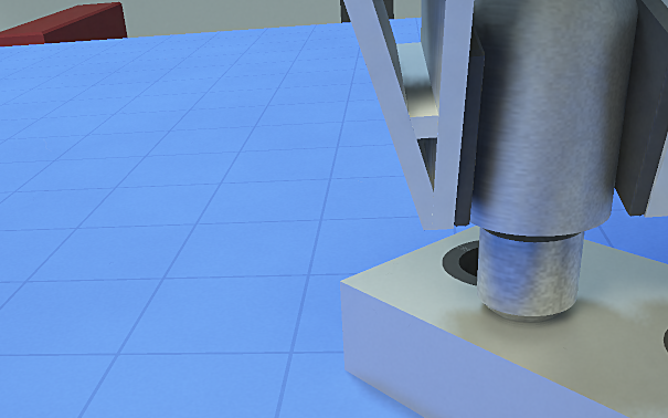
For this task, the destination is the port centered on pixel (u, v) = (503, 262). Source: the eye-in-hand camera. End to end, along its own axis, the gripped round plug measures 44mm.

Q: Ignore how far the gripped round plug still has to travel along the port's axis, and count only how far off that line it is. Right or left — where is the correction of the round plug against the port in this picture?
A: Left
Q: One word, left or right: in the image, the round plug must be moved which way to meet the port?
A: left
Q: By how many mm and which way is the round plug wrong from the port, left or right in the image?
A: 3.3 mm right
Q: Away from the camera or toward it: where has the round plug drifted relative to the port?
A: Toward it
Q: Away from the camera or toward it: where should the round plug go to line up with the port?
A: Away from it
